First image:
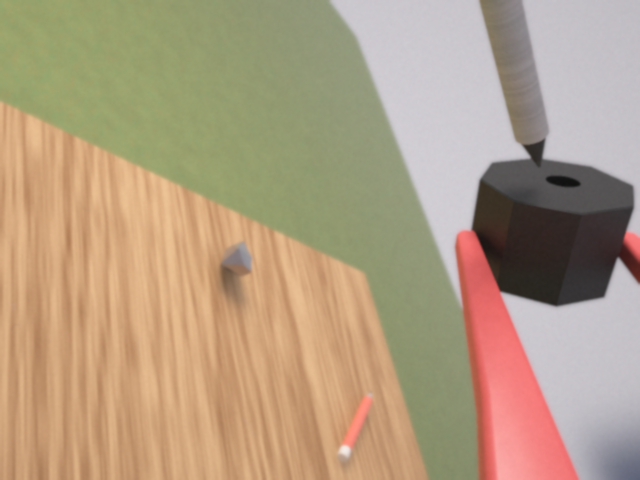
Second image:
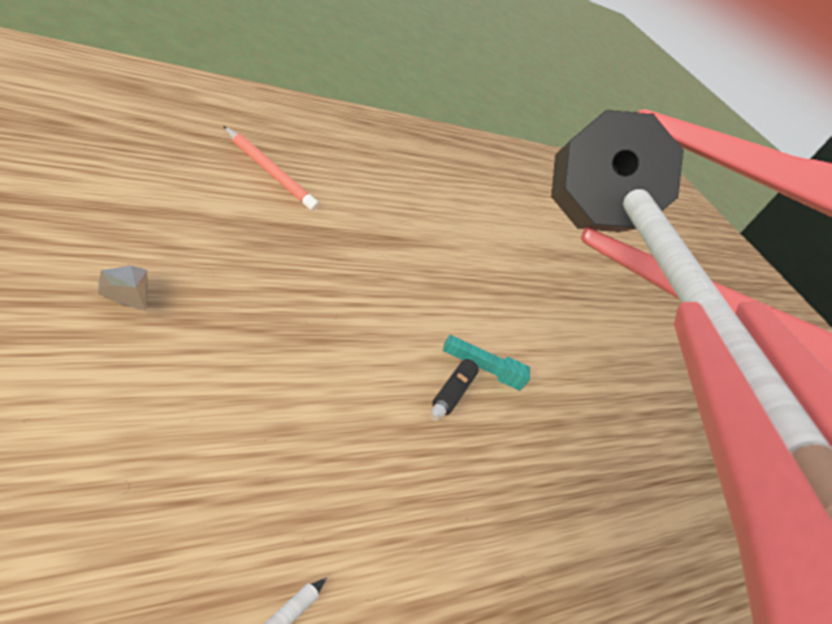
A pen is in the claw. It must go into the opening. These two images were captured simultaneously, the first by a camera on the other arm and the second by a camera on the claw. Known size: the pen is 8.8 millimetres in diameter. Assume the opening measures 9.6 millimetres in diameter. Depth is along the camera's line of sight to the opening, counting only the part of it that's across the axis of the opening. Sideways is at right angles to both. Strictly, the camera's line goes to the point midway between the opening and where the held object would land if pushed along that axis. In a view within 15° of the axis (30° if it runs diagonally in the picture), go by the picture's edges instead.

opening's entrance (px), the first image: [562, 181]
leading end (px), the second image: [629, 189]
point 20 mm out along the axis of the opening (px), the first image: [580, 112]
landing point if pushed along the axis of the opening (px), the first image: [535, 185]
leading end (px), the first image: [539, 166]
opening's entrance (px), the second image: [625, 163]
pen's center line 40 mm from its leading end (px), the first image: [508, 33]
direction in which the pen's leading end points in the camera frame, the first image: [0.43, 0.70, 0.57]

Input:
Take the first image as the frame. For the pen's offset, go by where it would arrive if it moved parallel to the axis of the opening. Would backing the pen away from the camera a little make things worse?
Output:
No

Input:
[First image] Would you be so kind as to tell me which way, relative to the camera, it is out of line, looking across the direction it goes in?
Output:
Toward the camera
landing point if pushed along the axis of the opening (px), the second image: [624, 191]
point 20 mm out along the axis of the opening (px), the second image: [643, 153]
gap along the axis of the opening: 5.7 mm

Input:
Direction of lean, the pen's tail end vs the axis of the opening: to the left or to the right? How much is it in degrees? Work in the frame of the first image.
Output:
left, 18.5°

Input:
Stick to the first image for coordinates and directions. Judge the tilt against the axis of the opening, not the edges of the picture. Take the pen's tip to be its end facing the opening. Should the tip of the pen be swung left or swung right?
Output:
It should be swung left.

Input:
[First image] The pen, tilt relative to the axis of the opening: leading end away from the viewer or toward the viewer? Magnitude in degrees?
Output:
away, 21.4°

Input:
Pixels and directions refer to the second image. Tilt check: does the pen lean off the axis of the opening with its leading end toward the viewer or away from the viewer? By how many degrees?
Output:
away, 13.0°

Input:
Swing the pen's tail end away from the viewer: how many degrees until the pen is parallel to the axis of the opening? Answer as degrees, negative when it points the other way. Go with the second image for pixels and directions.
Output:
13.0

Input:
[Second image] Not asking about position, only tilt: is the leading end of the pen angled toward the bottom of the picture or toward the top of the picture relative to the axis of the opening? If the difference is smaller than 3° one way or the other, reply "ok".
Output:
up

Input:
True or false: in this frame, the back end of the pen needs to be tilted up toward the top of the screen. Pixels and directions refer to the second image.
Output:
True
